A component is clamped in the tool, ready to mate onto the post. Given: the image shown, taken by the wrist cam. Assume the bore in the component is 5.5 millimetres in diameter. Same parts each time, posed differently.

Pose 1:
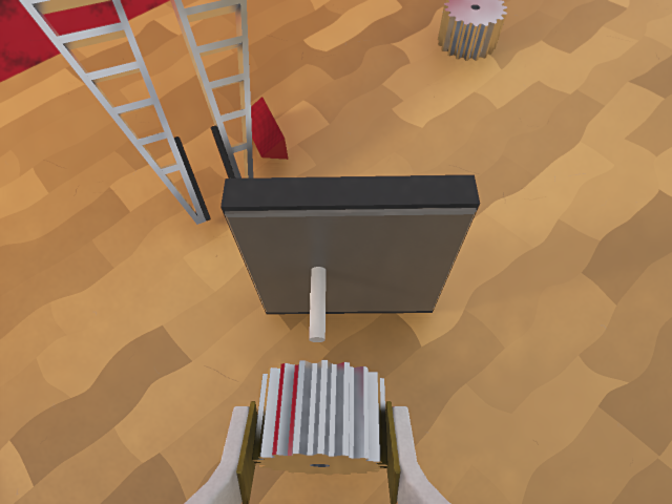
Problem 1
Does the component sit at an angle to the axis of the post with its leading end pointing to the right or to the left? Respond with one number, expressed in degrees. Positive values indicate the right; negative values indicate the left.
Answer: 1.7

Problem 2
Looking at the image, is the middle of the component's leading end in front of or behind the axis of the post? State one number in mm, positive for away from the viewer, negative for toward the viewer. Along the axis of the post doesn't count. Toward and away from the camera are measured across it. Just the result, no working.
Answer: 0.4
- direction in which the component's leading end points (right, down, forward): [0.03, -0.83, 0.56]

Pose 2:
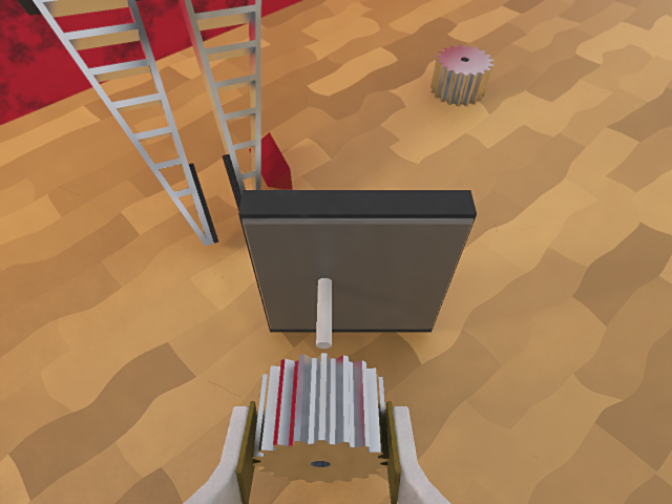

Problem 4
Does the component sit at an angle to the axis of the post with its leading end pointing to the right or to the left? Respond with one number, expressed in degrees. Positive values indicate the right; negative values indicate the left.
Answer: 0.4

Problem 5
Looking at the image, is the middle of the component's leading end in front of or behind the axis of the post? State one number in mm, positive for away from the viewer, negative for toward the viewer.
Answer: -2.9
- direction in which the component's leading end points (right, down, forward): [0.00, -0.74, 0.67]

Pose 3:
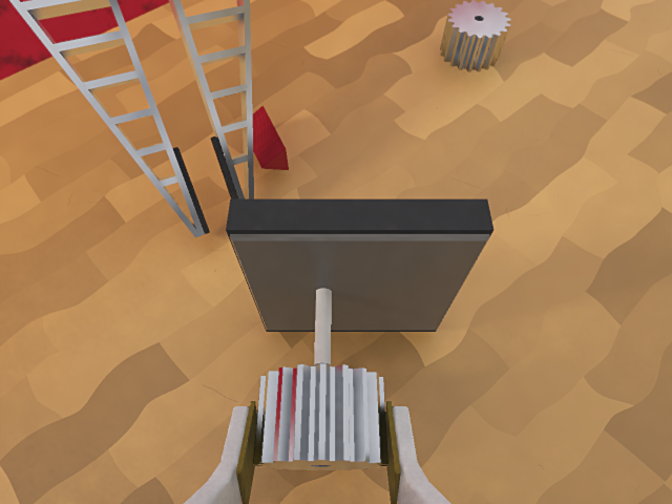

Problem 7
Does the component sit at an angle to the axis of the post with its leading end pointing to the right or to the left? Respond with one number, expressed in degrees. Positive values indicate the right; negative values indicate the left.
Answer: 0.0

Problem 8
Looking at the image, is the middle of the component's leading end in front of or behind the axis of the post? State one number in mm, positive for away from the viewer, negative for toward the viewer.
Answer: 0.0
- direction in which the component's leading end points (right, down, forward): [0.00, -0.87, 0.50]

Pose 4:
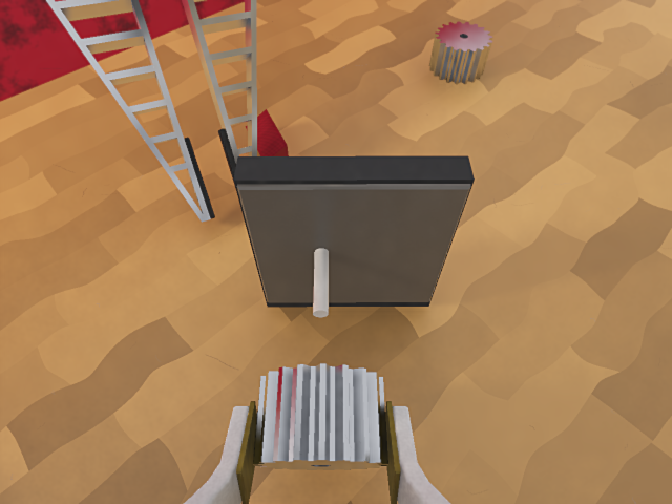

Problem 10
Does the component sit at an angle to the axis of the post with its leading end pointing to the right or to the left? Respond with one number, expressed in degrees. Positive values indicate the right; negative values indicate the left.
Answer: 0.0

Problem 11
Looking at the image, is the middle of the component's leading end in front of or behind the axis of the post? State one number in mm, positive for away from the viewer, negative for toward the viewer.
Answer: 0.9
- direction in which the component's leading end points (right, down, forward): [0.00, -0.87, 0.50]
